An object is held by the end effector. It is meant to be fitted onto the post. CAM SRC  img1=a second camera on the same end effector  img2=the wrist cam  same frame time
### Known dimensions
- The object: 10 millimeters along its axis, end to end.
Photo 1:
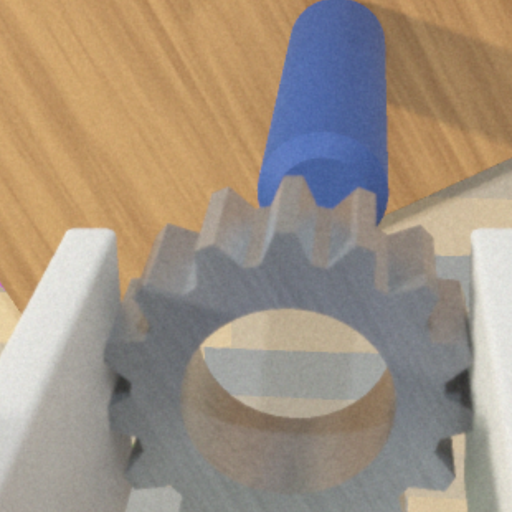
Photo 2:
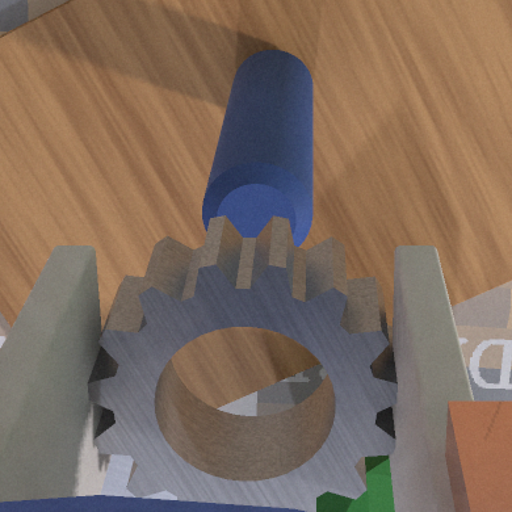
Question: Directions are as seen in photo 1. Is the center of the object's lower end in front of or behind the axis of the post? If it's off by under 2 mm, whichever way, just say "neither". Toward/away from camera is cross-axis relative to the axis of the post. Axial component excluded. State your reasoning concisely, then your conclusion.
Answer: Photo 1: leading end at (296, 334), post at (322, 201)
Photo 2: leading end at (251, 346), post at (256, 220)
Let g be the gap along the axis, d the offset away from photo 1's camera, and s the offset to the right in photo 1
s ≈ -1.0 mm
In photo 1 it looks 11.0 mm out along the axis: 0.42 g + 0.91 d + 0.01 s = 11.0
In photo 2 it looks 12.1 mm out along the axis: 0.42 g - 0.91 d + 0.02 s = 12.1
Solving: g = 27.5 mm, d = -0.6 mm
Answer: neither
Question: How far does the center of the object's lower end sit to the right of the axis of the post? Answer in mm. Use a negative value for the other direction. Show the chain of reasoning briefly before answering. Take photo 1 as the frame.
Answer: Leading end at (296, 334), post at (322, 201)
Gap along the axis ≈ 27.2 mm
Pushed straight on, it lands at (312, 194)
Its miss has a component of 10.1 px to the left
Scale that way ≈ 9.74 px/mm
Offset = 10.1 / 9.74 = 1.0 mm
Answer: -1.0
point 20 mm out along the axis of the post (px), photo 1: (312, 298)
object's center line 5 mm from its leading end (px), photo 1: (292, 368)
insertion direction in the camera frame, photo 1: [0.00, -0.33, 0.94]
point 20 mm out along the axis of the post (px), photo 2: (246, 302)
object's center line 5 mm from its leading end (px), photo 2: (248, 375)
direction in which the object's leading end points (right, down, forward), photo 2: [0.00, -0.33, 0.94]
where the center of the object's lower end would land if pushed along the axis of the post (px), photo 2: (264, 226)
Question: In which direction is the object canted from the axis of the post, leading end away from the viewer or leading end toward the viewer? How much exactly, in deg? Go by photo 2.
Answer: 0 degrees
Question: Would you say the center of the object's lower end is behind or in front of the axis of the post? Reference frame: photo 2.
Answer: behind
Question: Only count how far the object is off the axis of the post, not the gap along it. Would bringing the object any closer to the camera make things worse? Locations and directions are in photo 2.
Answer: No
